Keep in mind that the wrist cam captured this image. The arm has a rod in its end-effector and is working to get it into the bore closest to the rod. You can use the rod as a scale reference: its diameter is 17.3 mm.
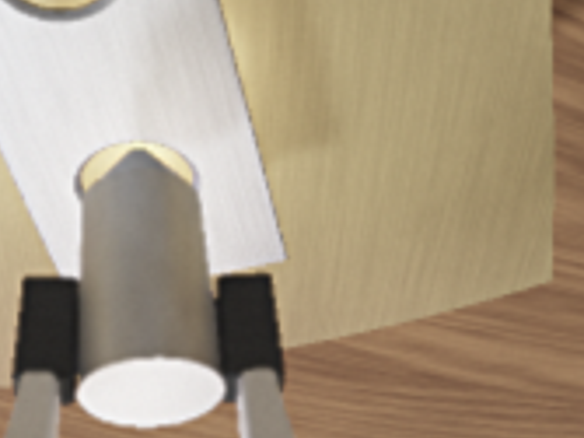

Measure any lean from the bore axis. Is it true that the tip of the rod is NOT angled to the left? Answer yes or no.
no
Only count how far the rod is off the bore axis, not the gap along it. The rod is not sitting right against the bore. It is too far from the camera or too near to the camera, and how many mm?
Too near to the camera, by 9.1 mm.
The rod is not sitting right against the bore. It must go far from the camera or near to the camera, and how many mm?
Far from the camera, by 9.1 mm.
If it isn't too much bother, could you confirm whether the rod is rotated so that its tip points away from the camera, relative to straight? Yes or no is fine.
No
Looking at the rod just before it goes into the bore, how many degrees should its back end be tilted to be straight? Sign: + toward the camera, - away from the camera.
+4°
